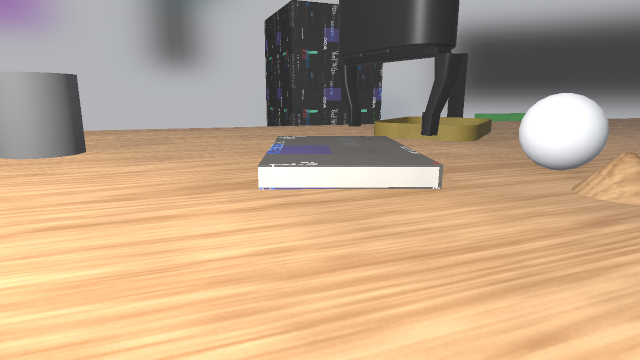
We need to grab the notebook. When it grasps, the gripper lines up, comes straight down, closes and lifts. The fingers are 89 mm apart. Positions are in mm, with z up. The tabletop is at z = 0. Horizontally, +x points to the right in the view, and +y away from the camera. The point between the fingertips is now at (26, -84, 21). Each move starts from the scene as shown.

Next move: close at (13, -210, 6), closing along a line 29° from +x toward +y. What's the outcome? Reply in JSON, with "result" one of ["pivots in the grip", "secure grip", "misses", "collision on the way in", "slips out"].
{"result": "slips out"}

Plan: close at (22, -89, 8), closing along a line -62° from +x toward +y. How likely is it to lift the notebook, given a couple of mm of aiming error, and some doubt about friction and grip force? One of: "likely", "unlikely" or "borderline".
unlikely

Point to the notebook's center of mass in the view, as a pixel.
(339, 155)

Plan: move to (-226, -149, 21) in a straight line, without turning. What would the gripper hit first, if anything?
The plastic cylinder
